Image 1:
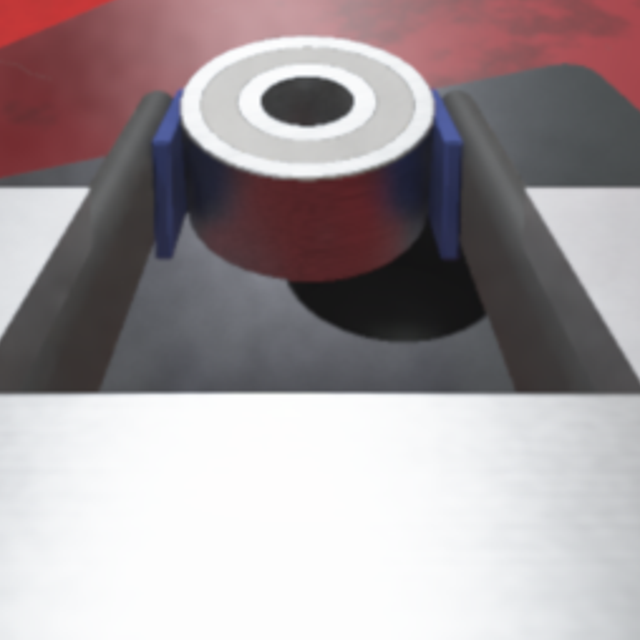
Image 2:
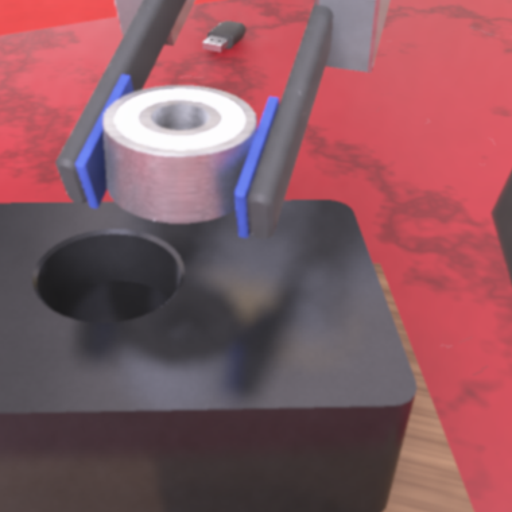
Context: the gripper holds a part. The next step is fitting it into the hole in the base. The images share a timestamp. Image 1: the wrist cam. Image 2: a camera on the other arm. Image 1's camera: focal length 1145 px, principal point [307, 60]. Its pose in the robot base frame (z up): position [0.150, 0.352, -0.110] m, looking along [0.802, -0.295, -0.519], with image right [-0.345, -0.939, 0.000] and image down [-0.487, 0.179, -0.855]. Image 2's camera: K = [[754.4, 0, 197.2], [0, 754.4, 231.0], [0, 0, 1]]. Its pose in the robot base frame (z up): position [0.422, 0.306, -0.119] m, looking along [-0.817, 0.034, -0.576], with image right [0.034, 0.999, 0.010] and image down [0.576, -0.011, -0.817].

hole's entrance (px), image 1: [396, 259]
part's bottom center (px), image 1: [307, 199]
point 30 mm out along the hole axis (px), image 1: [404, 104]
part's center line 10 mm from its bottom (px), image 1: [307, 141]
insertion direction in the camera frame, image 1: [0.00, 0.85, 0.52]
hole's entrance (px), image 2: [109, 272]
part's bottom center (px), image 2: [180, 181]
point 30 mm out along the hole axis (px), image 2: [101, 165]
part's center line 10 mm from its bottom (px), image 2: [180, 144]
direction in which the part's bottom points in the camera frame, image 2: [-0.01, 0.82, 0.58]
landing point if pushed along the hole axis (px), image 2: [180, 255]
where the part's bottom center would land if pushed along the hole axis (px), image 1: [307, 311]
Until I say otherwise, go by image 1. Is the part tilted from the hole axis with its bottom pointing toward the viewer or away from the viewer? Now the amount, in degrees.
0°
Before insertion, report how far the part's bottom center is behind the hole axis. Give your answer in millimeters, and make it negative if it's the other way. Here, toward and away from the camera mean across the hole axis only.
-12.7
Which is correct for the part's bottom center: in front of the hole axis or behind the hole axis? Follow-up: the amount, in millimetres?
12.7 mm in front
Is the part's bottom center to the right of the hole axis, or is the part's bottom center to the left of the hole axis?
left
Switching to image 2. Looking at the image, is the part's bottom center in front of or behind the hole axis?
behind
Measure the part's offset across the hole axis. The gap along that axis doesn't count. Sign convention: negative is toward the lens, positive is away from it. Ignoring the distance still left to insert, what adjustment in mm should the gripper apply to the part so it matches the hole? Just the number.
-5.5
